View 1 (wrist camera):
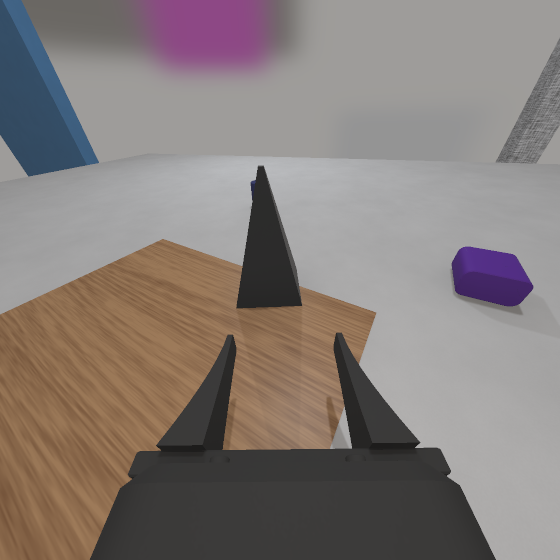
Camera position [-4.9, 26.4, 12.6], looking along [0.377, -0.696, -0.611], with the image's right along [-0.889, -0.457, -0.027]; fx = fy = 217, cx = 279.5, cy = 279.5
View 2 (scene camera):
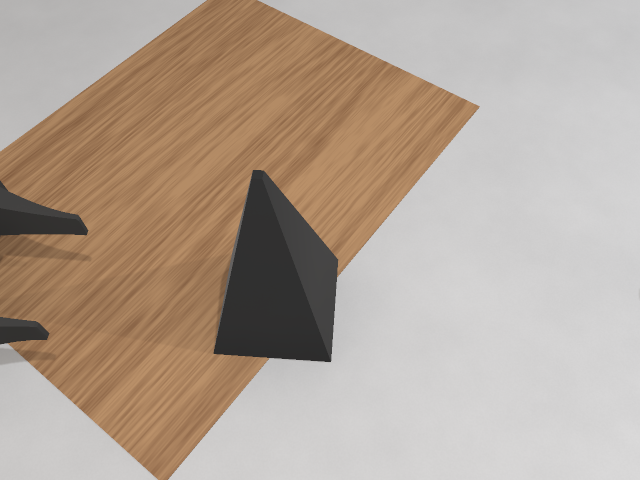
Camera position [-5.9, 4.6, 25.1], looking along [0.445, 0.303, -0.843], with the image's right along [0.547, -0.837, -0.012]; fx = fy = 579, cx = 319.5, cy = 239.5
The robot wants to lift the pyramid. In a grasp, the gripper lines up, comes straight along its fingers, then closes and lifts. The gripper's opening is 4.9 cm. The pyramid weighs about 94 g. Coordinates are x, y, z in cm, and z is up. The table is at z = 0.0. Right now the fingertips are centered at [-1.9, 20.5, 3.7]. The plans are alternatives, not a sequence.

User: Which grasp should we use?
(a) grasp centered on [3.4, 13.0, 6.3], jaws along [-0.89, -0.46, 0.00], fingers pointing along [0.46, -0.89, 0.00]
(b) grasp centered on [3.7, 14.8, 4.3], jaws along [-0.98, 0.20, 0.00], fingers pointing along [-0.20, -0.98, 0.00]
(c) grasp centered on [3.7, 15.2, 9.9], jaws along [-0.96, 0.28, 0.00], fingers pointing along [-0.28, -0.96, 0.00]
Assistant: (a)
